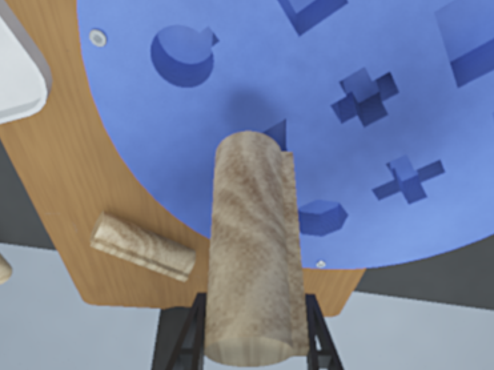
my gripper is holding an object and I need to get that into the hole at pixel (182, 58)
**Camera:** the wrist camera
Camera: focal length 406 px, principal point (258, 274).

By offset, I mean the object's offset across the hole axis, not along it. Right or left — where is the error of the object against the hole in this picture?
Right
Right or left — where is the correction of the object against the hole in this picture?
Left
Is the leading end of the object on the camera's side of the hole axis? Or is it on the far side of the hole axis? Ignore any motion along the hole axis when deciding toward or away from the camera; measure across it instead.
Far side
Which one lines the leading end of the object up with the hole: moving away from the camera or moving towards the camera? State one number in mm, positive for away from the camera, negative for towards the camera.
-11.6
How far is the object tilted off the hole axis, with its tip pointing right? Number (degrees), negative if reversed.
-1.3
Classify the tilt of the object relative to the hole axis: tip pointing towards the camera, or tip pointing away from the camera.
Towards
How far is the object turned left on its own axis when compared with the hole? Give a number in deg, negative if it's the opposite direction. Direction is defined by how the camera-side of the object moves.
-35.5
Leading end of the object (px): (248, 158)
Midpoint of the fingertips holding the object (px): (256, 297)
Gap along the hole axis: 43.5 mm
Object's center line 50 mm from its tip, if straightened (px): (246, 258)
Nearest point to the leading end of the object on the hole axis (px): (170, 121)
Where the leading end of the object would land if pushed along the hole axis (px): (249, 95)
